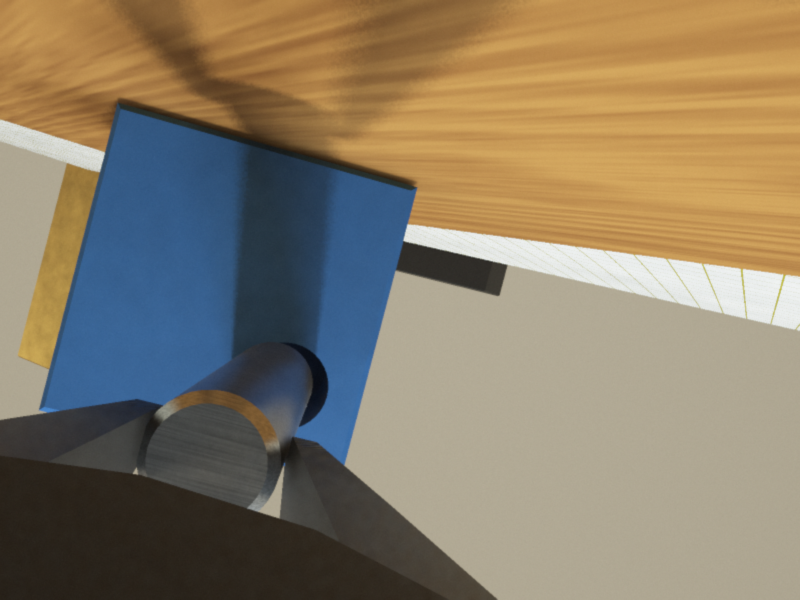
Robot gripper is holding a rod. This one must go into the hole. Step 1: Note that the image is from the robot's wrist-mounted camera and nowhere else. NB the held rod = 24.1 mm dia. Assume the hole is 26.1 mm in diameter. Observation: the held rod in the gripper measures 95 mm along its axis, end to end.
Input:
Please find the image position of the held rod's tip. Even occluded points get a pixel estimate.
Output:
(271, 382)
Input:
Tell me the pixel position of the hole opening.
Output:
(284, 386)
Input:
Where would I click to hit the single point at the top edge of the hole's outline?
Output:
(283, 342)
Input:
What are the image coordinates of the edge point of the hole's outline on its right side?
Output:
(328, 385)
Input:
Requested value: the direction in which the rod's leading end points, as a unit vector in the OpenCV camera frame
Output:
[-0.06, -0.03, 1.00]
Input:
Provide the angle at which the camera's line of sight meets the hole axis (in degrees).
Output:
9
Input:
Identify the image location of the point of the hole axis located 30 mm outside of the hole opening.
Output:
(279, 404)
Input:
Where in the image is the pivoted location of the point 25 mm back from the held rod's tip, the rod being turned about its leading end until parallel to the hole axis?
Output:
(266, 396)
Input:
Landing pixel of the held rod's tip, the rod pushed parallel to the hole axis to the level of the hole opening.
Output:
(272, 381)
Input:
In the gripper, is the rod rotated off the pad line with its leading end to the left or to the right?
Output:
right
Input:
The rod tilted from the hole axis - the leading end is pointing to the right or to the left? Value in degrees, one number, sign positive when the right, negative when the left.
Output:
3
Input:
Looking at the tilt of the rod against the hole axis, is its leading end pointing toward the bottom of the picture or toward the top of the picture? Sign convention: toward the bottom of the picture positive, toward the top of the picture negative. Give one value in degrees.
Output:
1
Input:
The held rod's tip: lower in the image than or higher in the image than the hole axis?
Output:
higher
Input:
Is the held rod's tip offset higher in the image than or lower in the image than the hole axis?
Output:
higher
